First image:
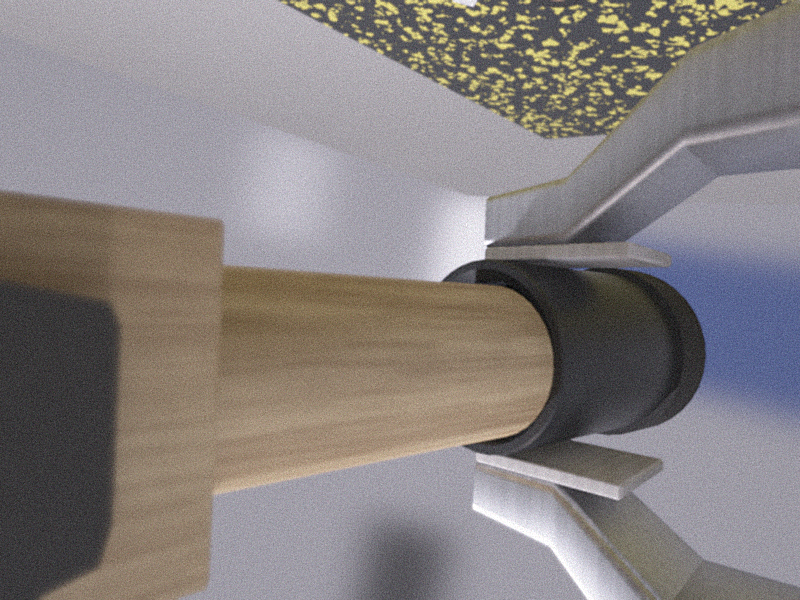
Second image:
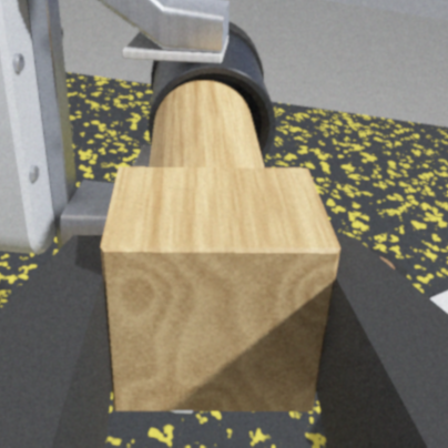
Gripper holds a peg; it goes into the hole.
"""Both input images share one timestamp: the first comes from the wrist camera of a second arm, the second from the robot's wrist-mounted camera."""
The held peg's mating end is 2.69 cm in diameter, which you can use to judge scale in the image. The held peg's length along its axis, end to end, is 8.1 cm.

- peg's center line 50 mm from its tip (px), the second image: [209, 226]
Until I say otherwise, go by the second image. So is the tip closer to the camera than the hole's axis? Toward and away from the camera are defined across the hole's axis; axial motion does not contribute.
yes
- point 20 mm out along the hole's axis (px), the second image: [215, 161]
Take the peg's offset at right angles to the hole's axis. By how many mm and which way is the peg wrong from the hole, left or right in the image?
2.4 mm left
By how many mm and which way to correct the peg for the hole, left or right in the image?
2.4 mm right
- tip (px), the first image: [489, 360]
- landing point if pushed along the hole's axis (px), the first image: [489, 360]
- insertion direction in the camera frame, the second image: [0.00, -0.48, 0.88]
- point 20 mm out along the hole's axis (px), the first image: [395, 360]
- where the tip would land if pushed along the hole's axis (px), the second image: [203, 127]
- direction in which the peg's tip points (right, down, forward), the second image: [0.00, -0.48, 0.88]
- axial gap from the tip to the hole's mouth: 0.02 cm
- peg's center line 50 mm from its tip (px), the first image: [214, 375]
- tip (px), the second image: [203, 127]
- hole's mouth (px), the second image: [211, 128]
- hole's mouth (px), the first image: [479, 355]
